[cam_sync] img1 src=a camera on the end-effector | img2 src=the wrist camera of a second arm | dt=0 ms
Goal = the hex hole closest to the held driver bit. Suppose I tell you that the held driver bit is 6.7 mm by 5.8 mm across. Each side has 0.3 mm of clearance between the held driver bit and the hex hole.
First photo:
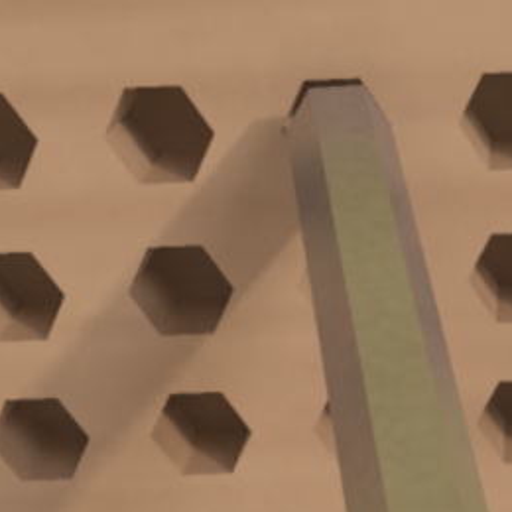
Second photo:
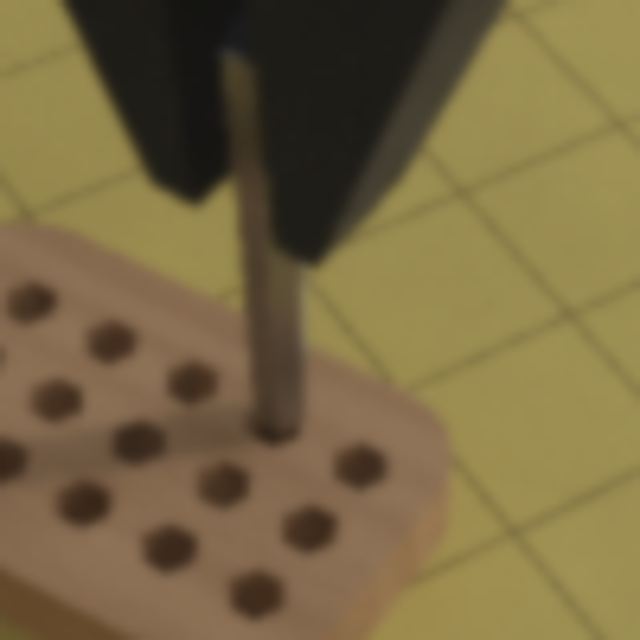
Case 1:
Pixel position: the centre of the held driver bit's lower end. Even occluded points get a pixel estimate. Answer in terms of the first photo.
(338, 125)
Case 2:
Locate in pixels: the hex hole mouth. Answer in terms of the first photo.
(336, 128)
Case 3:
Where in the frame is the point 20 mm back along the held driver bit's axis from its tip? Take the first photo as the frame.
(374, 301)
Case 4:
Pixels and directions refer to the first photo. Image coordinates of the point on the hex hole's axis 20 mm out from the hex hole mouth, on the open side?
(298, 215)
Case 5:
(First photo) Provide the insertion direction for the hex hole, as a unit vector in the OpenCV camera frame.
[0.00, -0.46, 0.89]
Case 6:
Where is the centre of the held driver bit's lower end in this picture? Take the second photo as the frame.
(280, 408)
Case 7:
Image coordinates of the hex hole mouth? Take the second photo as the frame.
(274, 424)
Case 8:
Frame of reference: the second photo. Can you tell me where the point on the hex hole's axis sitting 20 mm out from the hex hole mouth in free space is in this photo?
(270, 305)
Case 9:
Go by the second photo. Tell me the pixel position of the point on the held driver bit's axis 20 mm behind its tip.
(276, 337)
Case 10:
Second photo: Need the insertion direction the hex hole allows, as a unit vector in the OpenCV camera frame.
[-0.03, 0.60, 0.80]
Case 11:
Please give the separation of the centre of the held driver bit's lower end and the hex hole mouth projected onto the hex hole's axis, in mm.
2.4
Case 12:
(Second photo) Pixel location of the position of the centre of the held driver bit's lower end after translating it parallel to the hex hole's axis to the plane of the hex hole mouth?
(281, 421)
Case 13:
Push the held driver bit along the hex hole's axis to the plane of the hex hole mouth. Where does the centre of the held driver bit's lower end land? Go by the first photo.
(341, 116)
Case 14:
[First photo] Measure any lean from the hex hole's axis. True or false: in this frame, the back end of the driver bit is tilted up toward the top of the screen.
False
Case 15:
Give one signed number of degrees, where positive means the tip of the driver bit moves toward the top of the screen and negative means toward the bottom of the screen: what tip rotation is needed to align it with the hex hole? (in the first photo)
-15
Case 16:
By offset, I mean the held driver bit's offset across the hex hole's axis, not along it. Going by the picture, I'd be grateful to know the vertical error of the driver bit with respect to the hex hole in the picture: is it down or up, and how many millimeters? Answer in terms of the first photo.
Up, 0.7 mm
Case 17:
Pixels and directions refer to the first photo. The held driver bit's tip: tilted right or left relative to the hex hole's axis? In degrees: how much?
11 degrees left
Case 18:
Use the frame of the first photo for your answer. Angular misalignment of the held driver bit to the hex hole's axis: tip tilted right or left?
left
